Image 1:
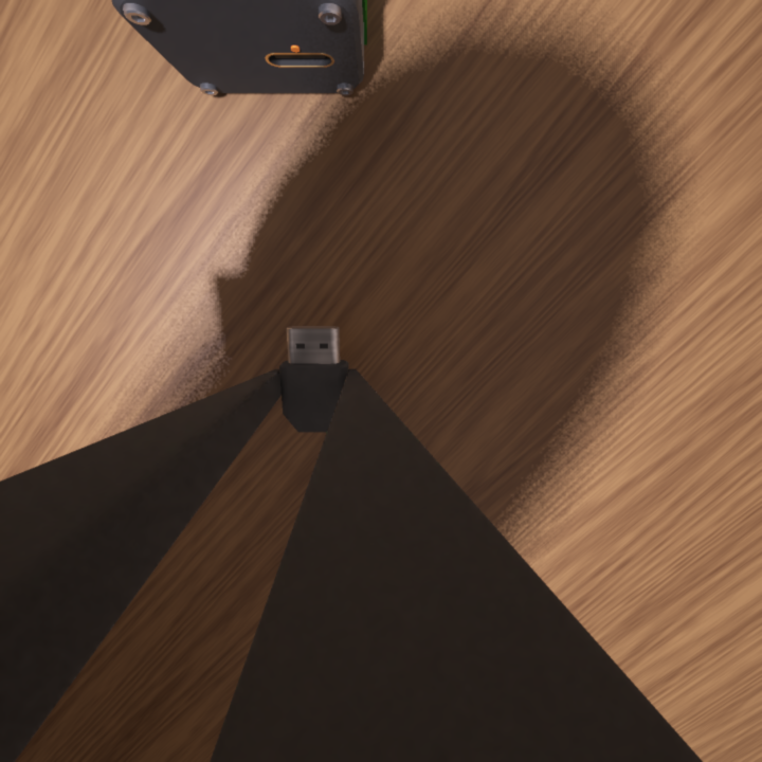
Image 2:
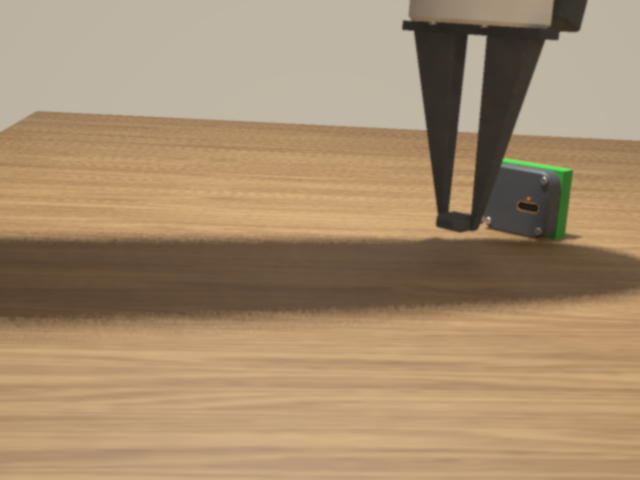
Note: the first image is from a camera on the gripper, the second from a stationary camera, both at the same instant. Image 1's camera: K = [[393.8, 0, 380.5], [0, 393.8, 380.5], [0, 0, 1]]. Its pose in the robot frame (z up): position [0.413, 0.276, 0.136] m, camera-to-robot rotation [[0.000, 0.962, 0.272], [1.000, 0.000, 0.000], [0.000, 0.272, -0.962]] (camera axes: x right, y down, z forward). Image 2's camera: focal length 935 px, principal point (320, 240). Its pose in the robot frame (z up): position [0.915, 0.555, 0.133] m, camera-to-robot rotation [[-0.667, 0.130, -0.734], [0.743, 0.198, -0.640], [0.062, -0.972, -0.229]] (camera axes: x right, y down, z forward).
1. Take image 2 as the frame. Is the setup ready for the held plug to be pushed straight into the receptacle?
Yes. It's lined up and straight, so push it straight in.

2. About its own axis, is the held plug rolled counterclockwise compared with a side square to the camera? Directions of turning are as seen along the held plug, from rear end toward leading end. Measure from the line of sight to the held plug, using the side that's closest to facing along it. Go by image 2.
No
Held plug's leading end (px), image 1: (312, 327)
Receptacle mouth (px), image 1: (300, 60)
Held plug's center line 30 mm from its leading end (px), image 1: (317, 423)
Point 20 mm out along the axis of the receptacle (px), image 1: (304, 151)
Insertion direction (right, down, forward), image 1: [0.00, -0.96, -0.27]
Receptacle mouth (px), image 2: (527, 207)
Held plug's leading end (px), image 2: (474, 218)
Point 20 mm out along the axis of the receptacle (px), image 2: (512, 210)
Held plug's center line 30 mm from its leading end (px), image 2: (446, 224)
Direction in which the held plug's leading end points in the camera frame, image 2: [0.67, -0.13, 0.73]
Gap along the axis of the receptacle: 65.7 mm
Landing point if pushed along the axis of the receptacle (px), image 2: (528, 207)
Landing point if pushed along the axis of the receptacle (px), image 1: (300, 60)
